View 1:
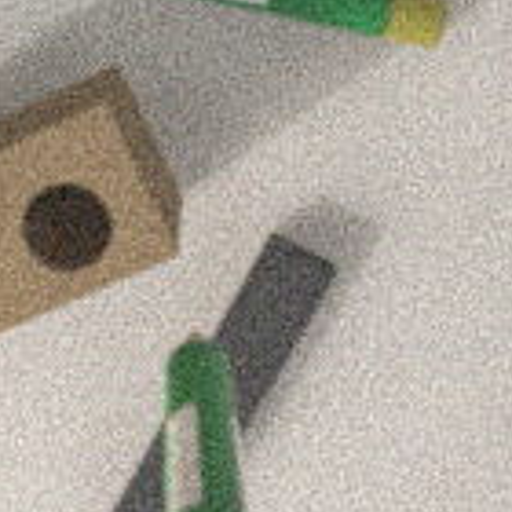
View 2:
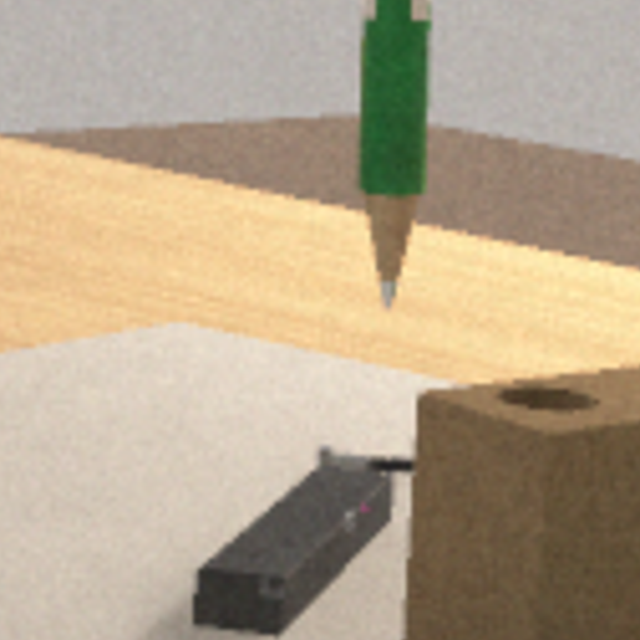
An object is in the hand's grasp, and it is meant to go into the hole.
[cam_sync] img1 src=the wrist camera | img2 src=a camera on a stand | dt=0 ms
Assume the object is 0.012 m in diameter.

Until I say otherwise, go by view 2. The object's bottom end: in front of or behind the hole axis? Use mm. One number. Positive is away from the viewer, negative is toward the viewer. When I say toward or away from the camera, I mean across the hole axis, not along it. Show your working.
View 2: leading end at (387, 310), hole at (547, 399)
View 1: leading end at (194, 331), hole at (67, 227)
Let g be the gap along the axis, d the offset away from view 2's camera, and s the offset to the right in view 2
s ≈ -29.1 mm
In view 2 it looks 13.5 mm out along the axis: 0.98 g + 0.21 d + 0.01 s = 13.5
In view 1 it looks 11.2 mm out along the axis: 0.29 g + 0.96 d + 0.05 s = 11.2
Solving: g = 12.0 mm, d = 9.5 mm
Final answer: +9.5
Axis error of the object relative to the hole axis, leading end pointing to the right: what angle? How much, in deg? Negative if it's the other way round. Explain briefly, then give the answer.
Leading end at (387, 310)
50 mm back along its center line: (396, 28)
If it were straight, that would be at (405, 28)
The difference has a component of 8.6 px to the left
At about 5.66 px/mm, that's 8.6 / 5.66 = 1.5 mm
Its tail end leans asin(1.5 / 50) = 2° that way, so its leading end points to the right
Final answer: +2
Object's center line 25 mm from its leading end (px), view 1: (198, 377)
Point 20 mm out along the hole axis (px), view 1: (57, 257)
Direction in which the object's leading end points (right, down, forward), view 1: [0.00, -0.19, 0.98]
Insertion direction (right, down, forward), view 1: [0.03, -0.20, 0.98]
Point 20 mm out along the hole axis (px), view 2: (554, 284)
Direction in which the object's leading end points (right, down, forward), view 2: [-0.03, 1.00, 0.09]
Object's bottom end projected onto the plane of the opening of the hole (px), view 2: (383, 376)
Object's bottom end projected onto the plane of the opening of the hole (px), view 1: (195, 311)
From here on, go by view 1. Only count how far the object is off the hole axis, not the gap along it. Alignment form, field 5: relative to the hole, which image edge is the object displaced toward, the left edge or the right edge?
Right edge
